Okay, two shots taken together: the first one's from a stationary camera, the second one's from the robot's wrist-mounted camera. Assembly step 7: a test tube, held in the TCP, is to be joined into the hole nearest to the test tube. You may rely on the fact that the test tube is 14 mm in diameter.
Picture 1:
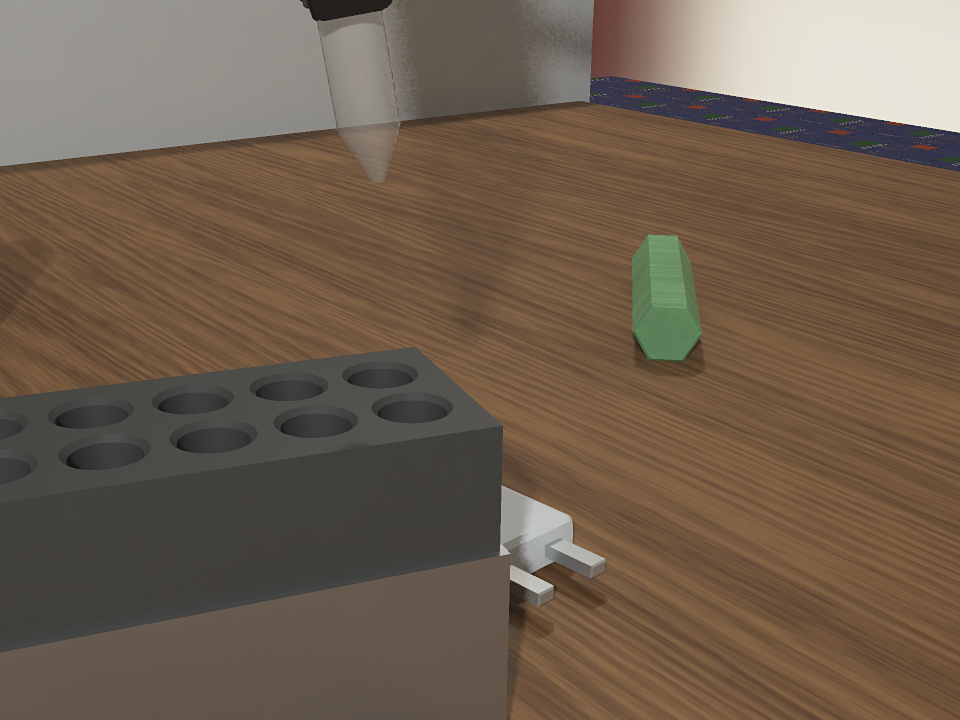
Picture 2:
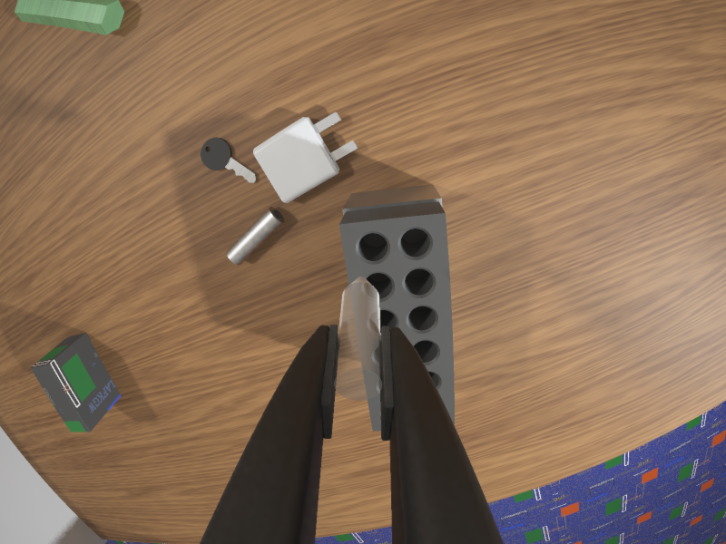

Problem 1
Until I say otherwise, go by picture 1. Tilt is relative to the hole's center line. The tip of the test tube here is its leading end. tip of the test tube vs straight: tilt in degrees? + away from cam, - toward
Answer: +5.2°

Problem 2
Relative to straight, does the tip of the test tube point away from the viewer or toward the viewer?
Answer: away

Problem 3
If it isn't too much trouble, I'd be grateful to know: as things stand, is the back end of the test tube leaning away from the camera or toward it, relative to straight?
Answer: Toward

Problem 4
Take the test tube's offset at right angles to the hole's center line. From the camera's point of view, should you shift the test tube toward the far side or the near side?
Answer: The near side

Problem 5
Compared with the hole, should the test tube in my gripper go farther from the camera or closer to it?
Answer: It should go closer to the camera.

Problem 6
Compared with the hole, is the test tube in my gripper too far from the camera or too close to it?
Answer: It's too far from the camera.

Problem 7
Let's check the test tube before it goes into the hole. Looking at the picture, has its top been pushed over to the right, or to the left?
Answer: Left

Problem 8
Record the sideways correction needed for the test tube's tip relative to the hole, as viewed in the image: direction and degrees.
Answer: Left, 9.1°
